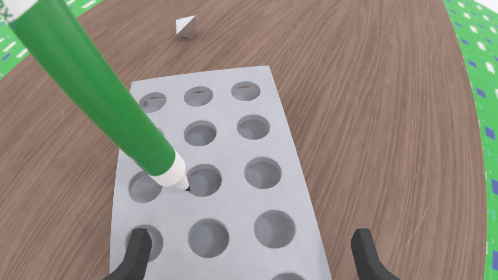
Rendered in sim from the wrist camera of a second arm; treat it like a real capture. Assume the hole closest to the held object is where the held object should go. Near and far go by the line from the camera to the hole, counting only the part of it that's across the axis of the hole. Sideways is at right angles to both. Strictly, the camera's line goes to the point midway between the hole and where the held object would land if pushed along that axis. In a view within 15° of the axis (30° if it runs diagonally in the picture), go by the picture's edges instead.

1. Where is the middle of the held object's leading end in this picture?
[188, 189]
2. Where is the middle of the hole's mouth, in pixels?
[202, 179]
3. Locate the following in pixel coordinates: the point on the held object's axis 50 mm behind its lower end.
[139, 139]
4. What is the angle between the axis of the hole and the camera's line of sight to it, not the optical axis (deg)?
30 degrees
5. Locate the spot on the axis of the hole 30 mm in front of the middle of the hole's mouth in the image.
[194, 147]
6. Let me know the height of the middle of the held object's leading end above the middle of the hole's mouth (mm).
3 mm
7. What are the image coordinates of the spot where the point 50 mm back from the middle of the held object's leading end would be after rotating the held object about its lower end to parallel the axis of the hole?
[167, 130]
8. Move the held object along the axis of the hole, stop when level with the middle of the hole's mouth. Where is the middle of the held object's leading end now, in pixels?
[189, 192]
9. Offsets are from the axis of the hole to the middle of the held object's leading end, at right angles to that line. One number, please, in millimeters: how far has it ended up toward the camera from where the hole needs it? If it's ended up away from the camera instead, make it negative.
+5 mm
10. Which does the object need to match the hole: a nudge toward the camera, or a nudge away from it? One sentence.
It needs a nudge away from the camera.
